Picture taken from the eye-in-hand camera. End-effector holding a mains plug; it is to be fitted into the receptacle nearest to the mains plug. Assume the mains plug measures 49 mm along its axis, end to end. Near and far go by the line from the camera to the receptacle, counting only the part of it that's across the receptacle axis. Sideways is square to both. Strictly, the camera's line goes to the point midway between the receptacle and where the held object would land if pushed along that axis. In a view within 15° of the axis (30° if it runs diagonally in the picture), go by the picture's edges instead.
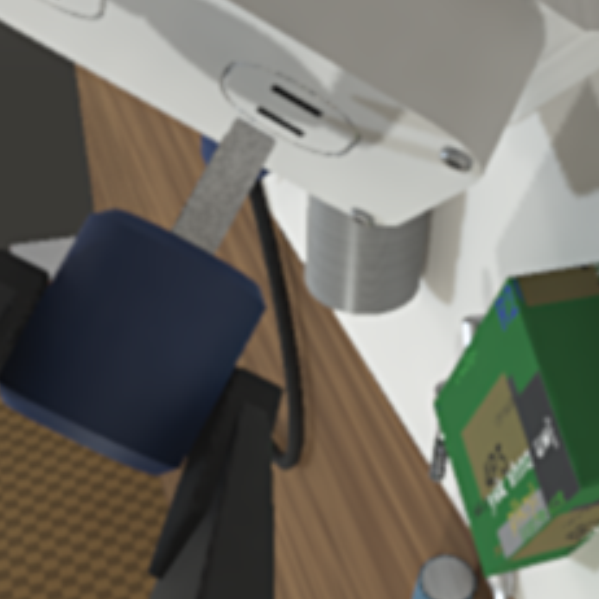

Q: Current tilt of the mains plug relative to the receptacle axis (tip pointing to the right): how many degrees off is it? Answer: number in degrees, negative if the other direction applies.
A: 1
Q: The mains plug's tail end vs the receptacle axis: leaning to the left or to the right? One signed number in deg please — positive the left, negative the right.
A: 1
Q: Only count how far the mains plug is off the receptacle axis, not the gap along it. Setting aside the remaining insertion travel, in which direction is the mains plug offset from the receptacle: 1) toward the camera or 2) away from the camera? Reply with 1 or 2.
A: 1
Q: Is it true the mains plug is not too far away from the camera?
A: Yes
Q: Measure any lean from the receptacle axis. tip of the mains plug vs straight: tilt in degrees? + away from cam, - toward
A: -3°
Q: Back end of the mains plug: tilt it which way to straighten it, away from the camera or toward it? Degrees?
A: Toward the camera, 3°
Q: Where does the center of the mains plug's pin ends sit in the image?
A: (250, 136)
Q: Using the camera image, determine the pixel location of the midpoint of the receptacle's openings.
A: (288, 112)
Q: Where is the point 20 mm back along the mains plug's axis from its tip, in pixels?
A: (183, 257)
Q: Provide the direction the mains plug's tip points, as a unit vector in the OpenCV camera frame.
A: [0.44, -0.88, 0.16]
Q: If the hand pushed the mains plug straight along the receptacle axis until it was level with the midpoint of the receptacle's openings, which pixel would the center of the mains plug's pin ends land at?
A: (273, 94)
